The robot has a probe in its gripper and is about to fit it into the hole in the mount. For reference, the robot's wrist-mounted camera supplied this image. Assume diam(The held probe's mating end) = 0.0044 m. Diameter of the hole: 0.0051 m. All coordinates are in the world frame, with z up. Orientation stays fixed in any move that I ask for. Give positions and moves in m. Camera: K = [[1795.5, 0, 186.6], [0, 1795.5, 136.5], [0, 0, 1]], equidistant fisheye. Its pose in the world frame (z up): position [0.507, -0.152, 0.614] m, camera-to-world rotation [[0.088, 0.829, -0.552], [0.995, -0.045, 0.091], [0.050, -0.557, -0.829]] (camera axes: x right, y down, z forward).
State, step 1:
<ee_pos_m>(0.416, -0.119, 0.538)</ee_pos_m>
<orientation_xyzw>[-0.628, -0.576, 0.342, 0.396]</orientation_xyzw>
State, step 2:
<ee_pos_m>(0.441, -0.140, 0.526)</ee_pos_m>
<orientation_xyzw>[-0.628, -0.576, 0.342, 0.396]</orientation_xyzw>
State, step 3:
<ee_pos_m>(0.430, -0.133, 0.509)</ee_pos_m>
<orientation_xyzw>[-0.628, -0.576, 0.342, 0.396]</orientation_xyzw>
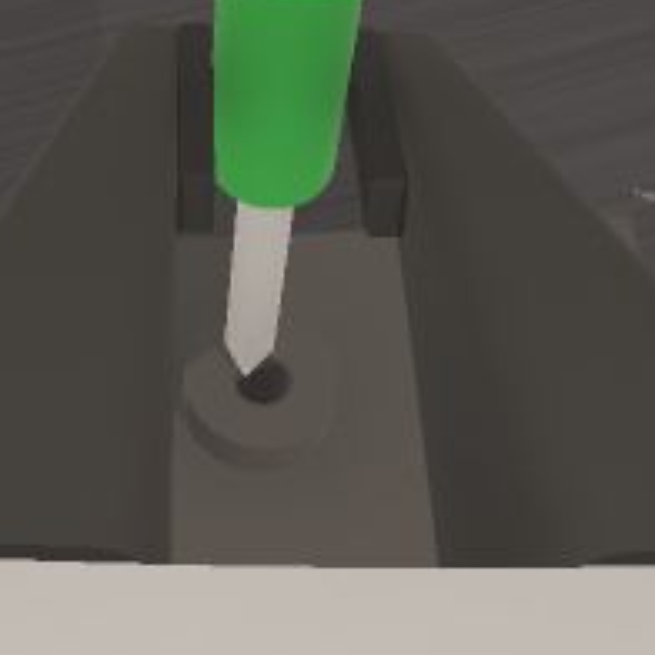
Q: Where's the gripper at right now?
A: (0.430, -0.133, 0.509)
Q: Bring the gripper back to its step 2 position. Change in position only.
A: (0.011, -0.007, 0.017)
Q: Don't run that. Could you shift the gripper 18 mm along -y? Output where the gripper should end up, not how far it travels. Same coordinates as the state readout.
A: (0.430, -0.151, 0.509)
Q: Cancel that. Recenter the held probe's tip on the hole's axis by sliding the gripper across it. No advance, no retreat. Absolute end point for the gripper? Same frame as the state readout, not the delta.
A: (0.430, -0.131, 0.509)
